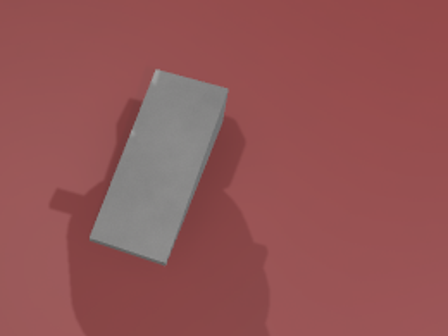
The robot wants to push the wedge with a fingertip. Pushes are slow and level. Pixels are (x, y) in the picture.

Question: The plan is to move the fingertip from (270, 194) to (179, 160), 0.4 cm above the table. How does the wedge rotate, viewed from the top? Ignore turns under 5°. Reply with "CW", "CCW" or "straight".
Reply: straight
